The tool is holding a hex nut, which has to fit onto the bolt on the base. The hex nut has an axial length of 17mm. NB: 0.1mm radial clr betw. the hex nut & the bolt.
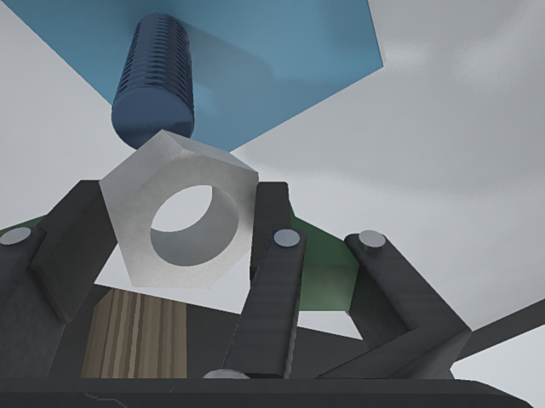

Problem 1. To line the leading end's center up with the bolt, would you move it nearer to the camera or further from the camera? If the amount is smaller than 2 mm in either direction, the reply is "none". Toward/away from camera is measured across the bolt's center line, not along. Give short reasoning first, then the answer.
Leading end at [175, 197], bolt at [153, 125]
Gap along the axis ≈ 10.2 mm
Pushed straight on, it lands at [176, 172]
Its miss has a component of 45.1 px further from the camera
Scale that way ≈ 3.03 px/mm
Offset = 45.1 / 3.03 = 14.9 mm
Answer: nearer
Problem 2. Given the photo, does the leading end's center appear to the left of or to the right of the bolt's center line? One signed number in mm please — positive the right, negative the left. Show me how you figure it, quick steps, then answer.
Leading end at [175, 197], bolt at [153, 125]
Gap along the axis ≈ 10.2 mm
Pushed straight on, it lands at [176, 172]
Its miss has a component of 25.0 px to the right
Scale that way ≈ 3.98 px/mm
Offset = 25.0 / 3.98 = 6.3 mm
Answer: +6.3
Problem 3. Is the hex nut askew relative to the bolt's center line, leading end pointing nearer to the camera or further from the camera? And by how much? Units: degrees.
21° further
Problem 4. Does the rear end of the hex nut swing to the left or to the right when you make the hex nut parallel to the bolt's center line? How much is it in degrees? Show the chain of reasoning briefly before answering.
Leading end at [175, 197]
10 mm back along its center line: [187, 214]
If it were straight, that would be at [175, 226]
The difference has a component of 11.5 px to the right
At about 4.32 px/mm, that's 11.5 / 4.32 = 2.7 mm
Its rear end leans asin(2.7 / 10) = 16° that way, so its leading end points to the left
Answer: 16° left
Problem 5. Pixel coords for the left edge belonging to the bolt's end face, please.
[113, 120]
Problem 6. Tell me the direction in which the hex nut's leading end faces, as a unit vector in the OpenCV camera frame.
[-0.53, -0.39, 0.75]
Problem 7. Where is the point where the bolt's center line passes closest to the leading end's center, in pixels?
[151, 149]
